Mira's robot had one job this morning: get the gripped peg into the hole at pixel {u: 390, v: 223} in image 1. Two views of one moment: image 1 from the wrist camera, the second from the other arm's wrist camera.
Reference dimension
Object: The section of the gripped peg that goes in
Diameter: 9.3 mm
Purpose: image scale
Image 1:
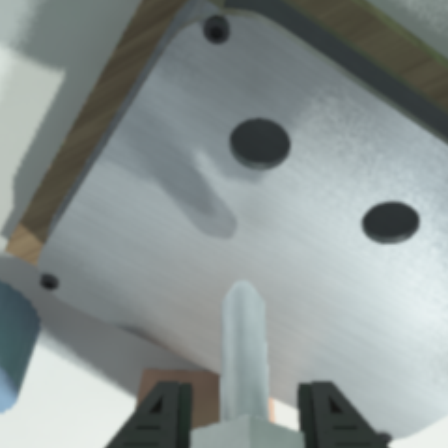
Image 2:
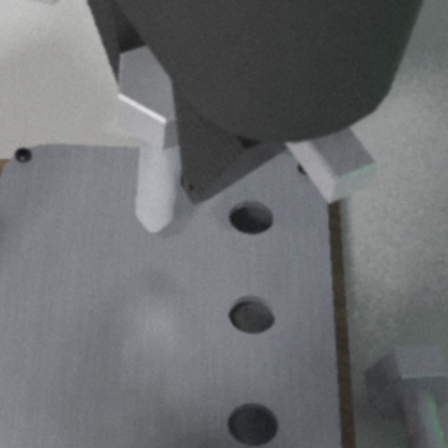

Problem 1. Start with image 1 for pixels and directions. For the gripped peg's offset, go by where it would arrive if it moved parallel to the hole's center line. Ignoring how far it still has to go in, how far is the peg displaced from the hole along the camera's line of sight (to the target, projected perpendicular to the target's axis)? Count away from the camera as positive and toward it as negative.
+10.7 mm
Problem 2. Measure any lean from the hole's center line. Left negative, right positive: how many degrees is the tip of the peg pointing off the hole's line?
-7°
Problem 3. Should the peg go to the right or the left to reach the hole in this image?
The right
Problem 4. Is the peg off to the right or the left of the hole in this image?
The left
